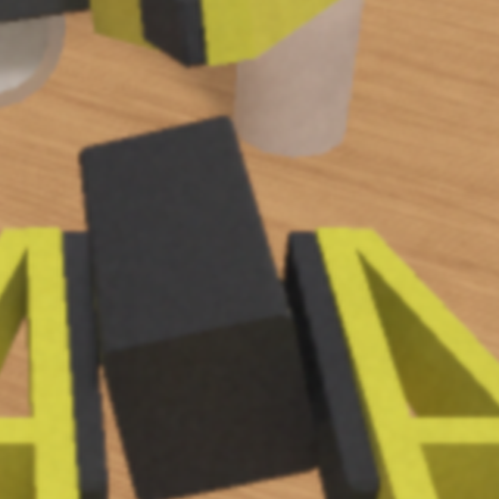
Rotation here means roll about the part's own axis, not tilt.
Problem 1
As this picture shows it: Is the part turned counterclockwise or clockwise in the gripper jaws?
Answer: counterclockwise

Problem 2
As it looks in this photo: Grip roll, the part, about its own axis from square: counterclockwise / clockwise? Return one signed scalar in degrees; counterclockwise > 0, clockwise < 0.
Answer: 14

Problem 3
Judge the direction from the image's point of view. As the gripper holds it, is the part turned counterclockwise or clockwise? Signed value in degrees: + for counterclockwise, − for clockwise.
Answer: 14
